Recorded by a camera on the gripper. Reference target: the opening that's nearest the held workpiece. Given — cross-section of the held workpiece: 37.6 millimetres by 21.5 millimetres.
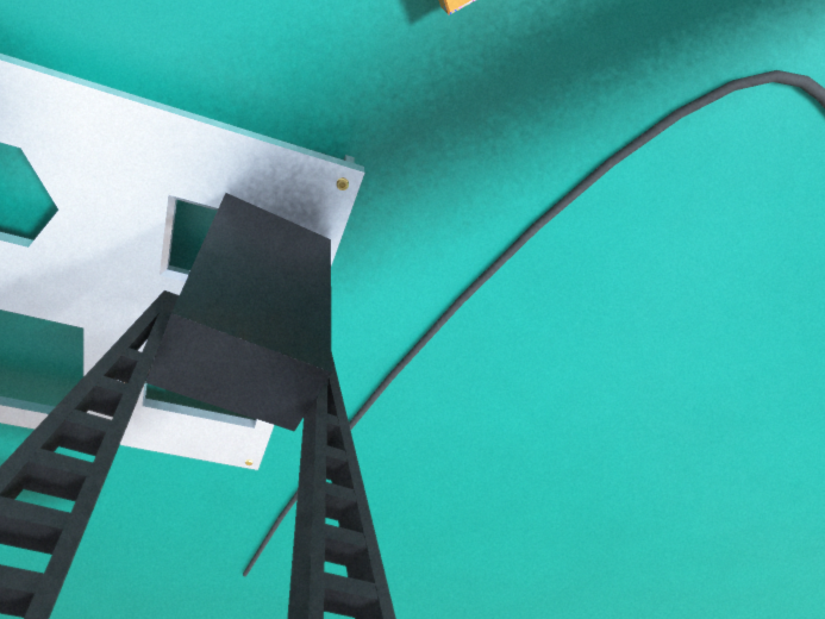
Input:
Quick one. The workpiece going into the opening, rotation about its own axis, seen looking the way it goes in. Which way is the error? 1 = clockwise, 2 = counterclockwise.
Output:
1
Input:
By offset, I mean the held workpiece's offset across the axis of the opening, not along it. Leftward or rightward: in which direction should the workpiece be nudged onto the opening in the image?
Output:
Leftward
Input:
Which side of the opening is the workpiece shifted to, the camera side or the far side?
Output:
The camera side, 9 mm.
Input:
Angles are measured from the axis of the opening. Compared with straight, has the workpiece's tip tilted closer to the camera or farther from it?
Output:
Farther from the camera.
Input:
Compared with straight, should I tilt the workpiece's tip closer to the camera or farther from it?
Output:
Closer to the camera.
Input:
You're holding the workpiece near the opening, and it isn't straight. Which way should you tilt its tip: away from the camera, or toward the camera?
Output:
toward
